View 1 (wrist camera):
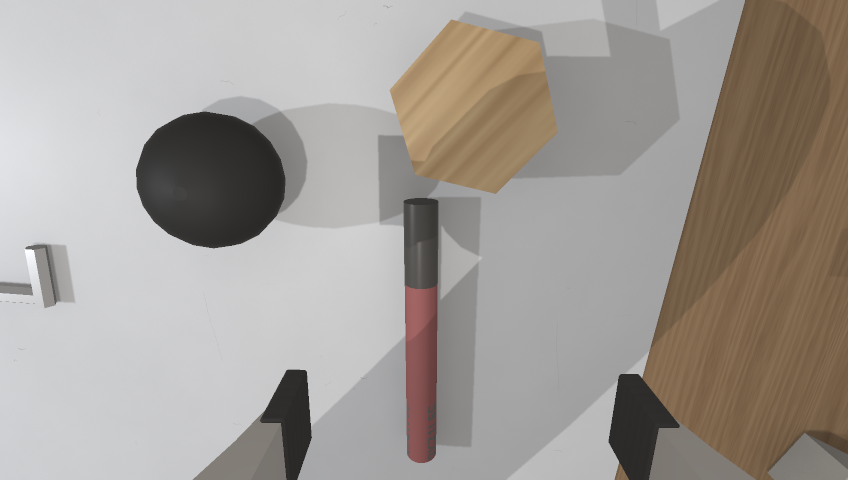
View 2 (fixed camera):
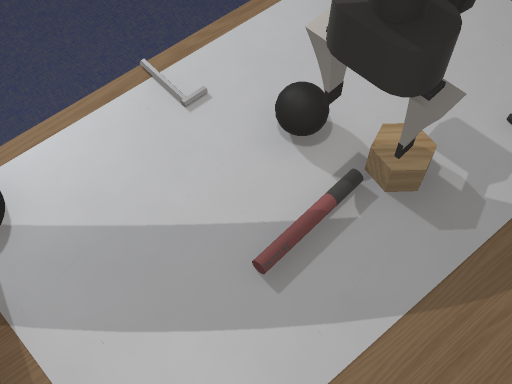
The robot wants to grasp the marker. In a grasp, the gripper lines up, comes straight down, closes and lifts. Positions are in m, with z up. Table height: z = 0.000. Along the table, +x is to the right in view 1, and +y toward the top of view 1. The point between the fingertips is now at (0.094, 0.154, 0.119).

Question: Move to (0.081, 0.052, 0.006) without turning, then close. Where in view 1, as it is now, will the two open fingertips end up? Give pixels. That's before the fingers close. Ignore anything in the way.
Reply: (351, 429) and (481, 431)

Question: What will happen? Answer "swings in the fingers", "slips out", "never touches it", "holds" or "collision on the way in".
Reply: holds

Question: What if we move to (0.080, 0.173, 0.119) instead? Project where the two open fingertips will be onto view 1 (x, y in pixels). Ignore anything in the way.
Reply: (242, 328) and (562, 332)
